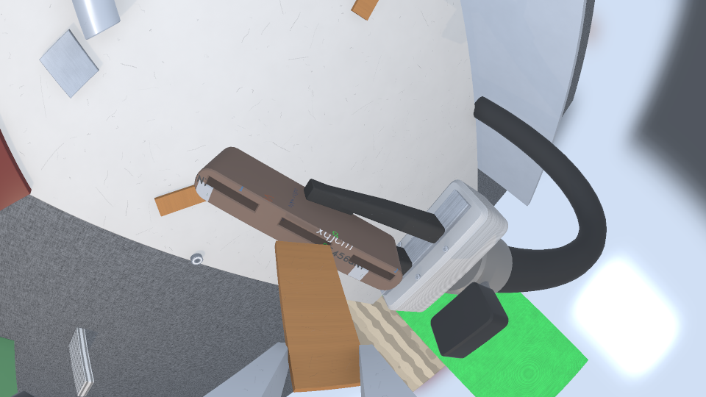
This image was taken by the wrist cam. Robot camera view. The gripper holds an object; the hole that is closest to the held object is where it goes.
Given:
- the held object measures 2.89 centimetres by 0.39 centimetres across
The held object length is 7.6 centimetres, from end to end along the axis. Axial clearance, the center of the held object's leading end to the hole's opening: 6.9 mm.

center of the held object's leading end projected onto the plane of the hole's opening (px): (304, 237)
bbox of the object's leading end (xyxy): [274, 240, 329, 250]

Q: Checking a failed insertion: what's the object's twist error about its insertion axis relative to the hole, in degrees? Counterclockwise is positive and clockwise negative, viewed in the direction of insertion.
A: 16°
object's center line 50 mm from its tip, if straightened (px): (287, 321)
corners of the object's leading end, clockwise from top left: (275, 240), (329, 244), (327, 250), (274, 245)

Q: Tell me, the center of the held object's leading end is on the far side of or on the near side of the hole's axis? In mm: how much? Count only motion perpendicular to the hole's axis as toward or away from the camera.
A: far side, 2.1 mm

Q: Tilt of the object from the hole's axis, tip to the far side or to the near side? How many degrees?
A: near side, 4°

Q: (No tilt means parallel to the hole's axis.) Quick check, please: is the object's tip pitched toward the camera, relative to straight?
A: Yes
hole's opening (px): (305, 234)
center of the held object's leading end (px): (302, 245)

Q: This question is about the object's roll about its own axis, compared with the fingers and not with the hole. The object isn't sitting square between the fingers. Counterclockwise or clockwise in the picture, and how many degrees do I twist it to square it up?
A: Counterclockwise, 18°
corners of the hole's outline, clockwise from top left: (282, 218), (331, 244), (326, 250), (278, 224)
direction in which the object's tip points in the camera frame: [-0.24, -0.56, 0.79]
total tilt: 16°
